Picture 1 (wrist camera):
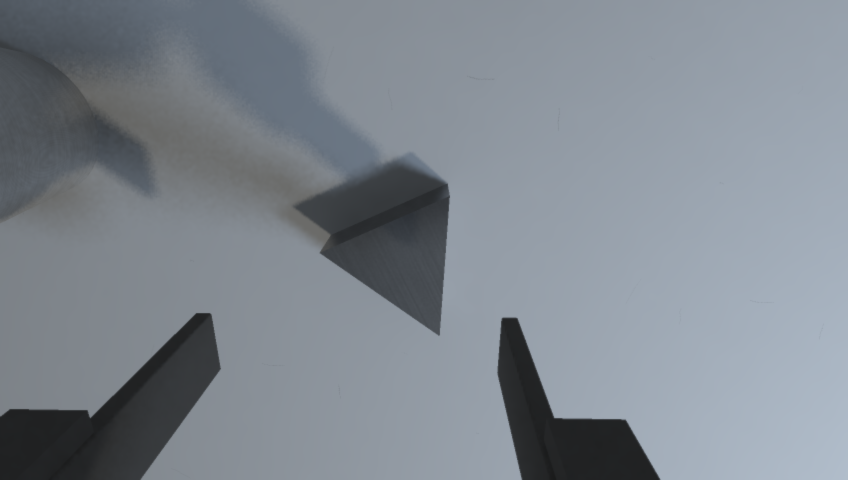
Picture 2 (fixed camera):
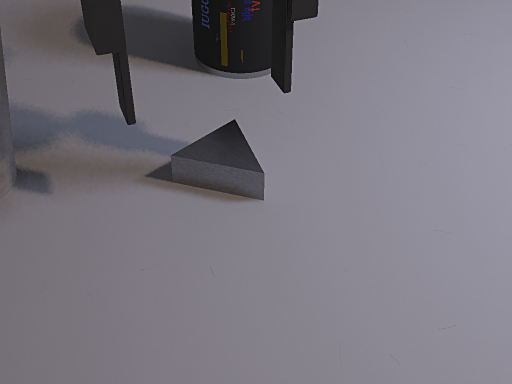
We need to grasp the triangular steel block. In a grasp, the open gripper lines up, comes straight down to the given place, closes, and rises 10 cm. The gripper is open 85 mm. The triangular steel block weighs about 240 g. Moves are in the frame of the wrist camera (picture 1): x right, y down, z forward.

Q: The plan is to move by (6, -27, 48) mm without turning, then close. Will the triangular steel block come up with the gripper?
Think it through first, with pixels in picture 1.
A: Open fingertips: (286, 249) and (492, 252)
Their height above the table: 9 mm
Way in: clear.
The fingers overlap it by 12 mm from their tips.
Width at the pads: 47 mm
Once gripped, the pads press on it head-on.
Weight: about 240 g
Center of mass: (404, 254), 7 mm horizontally from the middle of where it's gripped
The pads can hold that.
Answer: Yes
